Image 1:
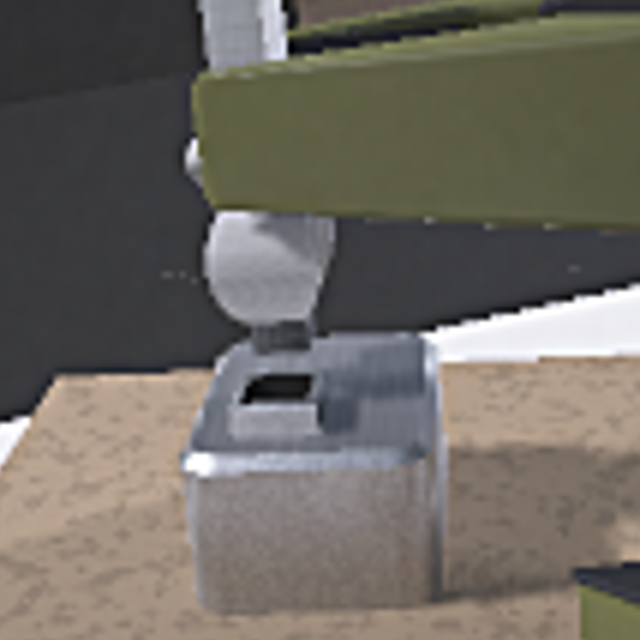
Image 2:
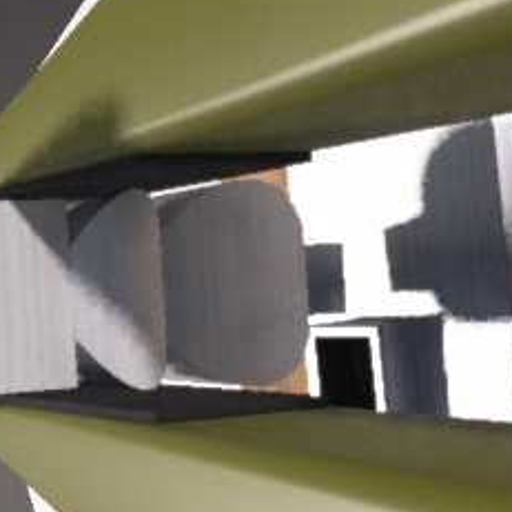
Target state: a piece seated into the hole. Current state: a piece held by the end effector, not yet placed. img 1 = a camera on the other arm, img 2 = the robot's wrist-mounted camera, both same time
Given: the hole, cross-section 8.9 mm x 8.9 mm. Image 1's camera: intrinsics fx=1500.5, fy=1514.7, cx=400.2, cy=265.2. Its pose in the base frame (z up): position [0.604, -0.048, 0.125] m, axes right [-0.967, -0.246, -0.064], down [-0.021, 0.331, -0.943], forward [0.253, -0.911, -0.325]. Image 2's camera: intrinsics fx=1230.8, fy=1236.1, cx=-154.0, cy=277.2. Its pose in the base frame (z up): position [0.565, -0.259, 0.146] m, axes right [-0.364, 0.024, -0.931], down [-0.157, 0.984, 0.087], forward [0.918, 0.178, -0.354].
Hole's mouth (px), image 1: (278, 388)
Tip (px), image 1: (285, 344)
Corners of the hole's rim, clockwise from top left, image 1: (250, 376), (314, 373), (307, 400), (240, 403)
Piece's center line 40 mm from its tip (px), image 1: (250, 60)
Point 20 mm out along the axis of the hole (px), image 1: (264, 245)
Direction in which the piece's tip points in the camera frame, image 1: [0.10, 0.95, 0.28]
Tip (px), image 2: (322, 278)
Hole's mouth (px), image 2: (345, 375)
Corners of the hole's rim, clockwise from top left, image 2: (313, 336), (370, 336), (378, 417), (321, 412)
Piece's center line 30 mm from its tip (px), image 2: (87, 292)
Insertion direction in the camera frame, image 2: [0.93, -0.09, 0.35]
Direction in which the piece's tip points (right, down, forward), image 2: [0.95, -0.05, 0.32]
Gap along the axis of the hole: 1.7 mm
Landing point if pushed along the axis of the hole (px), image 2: (334, 277)
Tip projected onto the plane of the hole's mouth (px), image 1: (286, 356)
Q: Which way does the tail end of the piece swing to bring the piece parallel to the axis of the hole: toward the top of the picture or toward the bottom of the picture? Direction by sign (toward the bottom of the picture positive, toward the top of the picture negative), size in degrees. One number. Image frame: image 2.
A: 2.6
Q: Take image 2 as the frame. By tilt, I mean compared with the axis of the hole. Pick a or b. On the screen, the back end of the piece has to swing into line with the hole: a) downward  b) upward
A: a
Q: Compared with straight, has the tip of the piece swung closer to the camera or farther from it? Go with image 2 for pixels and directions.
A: closer
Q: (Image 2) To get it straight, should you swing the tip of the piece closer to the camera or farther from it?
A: farther
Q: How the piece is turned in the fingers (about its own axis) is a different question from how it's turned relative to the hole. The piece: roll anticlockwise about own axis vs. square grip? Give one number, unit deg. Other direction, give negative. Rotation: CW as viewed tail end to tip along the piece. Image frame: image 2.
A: 0.0
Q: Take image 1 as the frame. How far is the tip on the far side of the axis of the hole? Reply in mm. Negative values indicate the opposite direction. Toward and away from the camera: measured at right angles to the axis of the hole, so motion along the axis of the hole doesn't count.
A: 11.0
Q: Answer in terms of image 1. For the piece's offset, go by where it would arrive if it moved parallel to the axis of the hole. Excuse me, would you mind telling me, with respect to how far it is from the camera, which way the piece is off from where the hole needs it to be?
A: Too far from the camera
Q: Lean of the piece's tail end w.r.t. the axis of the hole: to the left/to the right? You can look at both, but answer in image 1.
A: Left
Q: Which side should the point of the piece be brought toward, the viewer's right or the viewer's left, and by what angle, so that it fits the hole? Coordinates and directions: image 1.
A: The viewer's left, 1.6°
